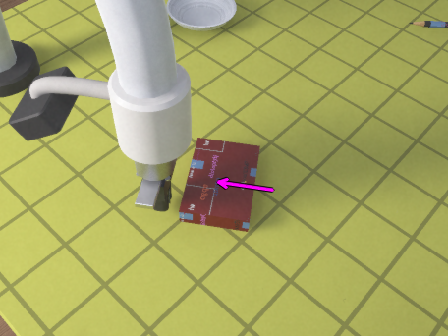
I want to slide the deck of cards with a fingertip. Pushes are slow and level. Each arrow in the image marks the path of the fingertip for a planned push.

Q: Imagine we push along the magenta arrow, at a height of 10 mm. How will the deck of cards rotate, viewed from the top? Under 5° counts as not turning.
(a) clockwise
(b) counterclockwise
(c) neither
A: c
